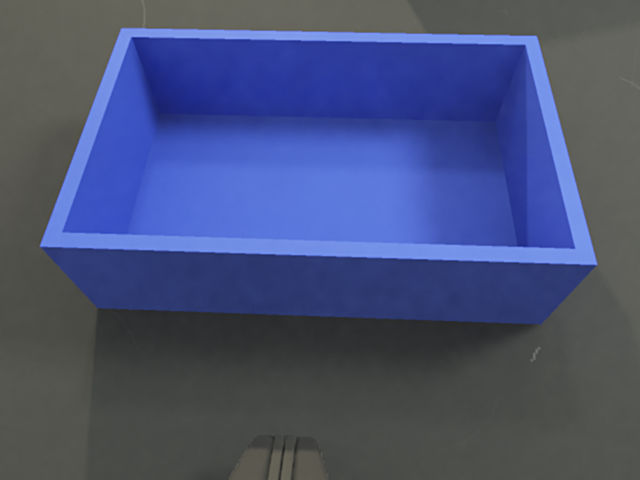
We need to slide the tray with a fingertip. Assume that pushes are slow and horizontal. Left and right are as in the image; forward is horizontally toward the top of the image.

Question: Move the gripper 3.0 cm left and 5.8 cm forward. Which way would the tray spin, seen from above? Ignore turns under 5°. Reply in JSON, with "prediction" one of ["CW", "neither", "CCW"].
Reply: {"prediction": "CW"}

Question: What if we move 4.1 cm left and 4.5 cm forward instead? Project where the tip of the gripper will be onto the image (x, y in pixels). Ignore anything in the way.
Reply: (140, 271)
